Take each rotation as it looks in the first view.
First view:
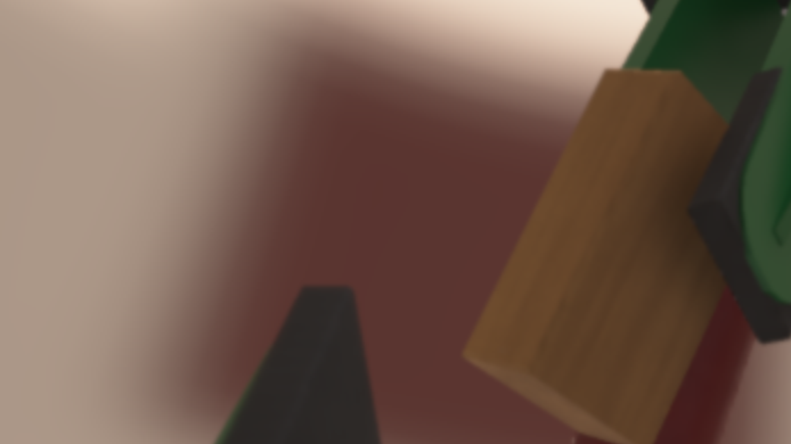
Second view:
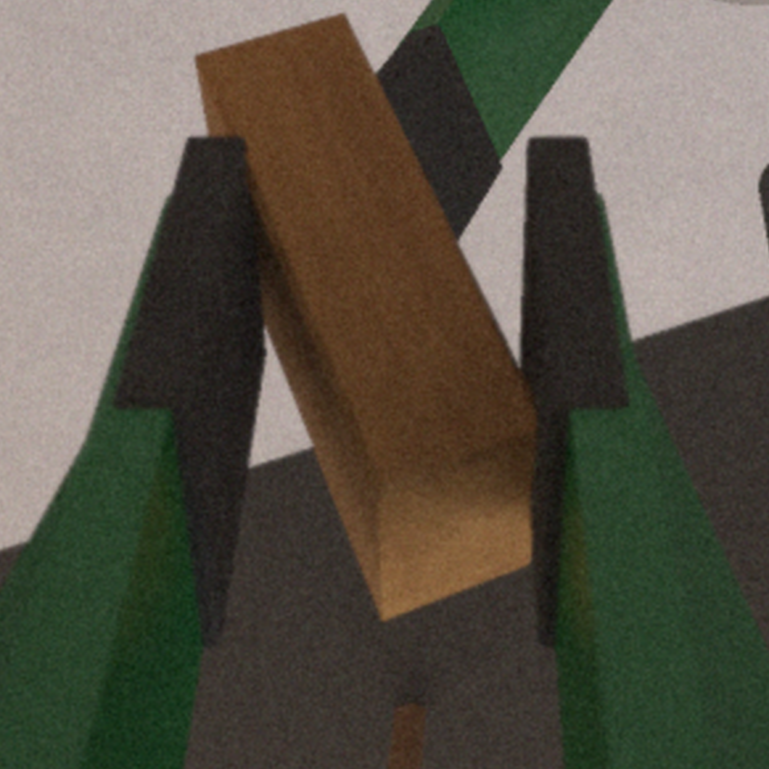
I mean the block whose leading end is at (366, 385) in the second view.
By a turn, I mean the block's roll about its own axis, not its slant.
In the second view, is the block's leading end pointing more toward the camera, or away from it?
Away

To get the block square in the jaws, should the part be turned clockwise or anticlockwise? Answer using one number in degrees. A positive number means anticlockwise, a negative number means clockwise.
+22

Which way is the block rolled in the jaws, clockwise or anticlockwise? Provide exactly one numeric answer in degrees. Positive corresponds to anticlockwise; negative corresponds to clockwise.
-22
